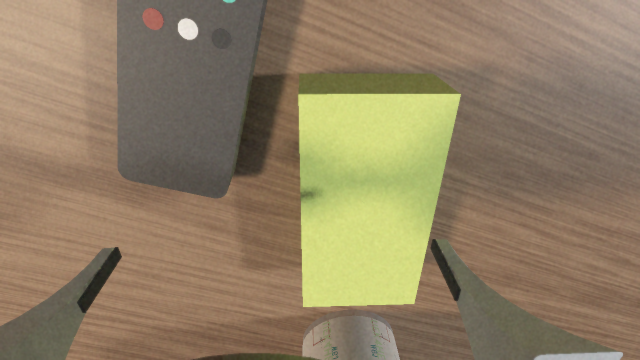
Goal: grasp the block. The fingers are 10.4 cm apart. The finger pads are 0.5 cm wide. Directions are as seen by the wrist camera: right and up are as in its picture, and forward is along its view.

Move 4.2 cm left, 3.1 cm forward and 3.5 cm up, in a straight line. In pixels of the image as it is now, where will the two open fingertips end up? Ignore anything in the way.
(63, 152) and (309, 149)

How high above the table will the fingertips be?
2.1 cm

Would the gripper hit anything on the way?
Yes.

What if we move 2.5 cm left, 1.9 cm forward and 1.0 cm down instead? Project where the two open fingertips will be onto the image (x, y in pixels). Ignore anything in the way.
(85, 266) and (352, 259)

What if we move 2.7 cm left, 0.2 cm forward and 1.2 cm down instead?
(44, 285) and (352, 276)
